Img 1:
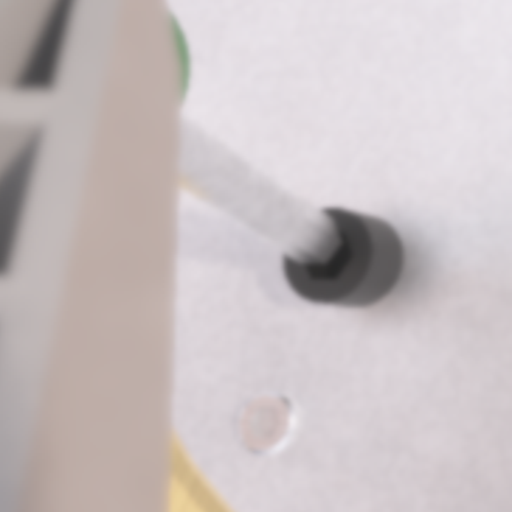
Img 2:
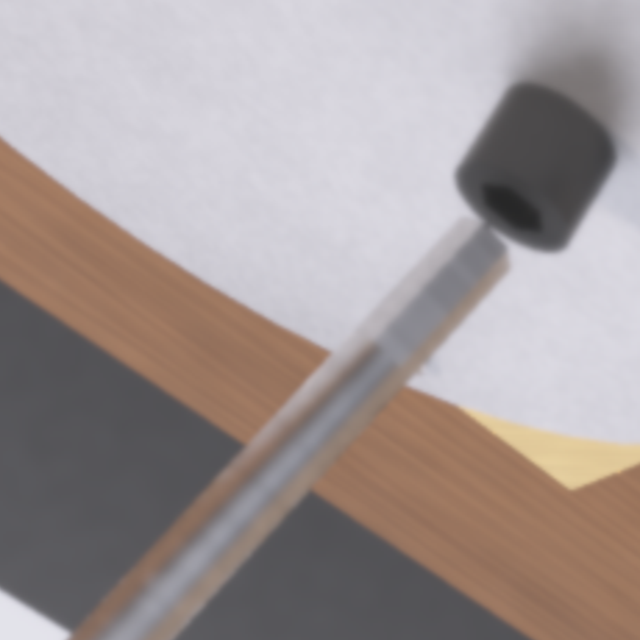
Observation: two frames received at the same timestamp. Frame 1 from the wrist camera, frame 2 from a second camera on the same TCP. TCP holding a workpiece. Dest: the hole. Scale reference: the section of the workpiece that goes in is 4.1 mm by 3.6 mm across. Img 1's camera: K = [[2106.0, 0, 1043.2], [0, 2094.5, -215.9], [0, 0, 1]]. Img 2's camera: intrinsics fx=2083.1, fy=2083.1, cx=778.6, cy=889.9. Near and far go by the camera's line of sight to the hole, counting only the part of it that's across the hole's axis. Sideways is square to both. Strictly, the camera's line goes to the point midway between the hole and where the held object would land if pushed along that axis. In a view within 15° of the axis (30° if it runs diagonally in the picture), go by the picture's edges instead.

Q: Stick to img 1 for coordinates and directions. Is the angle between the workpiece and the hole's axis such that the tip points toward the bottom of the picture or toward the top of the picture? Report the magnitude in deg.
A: 7 degrees down

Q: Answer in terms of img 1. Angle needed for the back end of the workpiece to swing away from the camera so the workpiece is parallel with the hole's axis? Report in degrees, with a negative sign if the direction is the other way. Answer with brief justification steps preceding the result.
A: Tip at [316, 241]
20 mm back along its center line: [234, 186]
If it were straight, that would be at [186, 214]
The difference has a component of 36.1 px nearer to the camera
At about 12.66 px/mm, that's 36.1 / 12.66 = 2.9 mm
Its back end leans asin(2.9 / 20) = 8° that way, so its tip points further from the camera
Final answer: 8

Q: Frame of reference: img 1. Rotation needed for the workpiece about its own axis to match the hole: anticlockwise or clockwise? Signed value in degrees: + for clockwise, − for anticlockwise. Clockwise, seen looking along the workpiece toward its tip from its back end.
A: 1

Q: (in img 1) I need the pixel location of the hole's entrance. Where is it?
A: [327, 254]

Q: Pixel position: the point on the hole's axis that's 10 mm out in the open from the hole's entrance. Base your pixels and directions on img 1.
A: [266, 243]

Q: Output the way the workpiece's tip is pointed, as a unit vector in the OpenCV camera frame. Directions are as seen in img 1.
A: [-0.02, 0.40, 0.92]

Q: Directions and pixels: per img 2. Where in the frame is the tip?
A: [488, 240]

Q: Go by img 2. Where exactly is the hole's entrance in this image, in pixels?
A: [512, 208]

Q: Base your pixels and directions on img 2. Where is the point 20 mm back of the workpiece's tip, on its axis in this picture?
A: [265, 482]

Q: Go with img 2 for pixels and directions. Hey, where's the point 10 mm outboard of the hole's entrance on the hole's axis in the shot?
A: [429, 342]

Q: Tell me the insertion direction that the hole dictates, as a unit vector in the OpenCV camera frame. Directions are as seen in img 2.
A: [0.45, -0.86, 0.24]

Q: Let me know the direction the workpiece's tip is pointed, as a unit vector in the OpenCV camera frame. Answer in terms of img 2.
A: [0.61, -0.76, 0.21]

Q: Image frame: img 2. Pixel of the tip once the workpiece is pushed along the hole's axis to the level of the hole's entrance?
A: [506, 211]

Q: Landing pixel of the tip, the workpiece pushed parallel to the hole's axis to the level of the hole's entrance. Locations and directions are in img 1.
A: [329, 243]
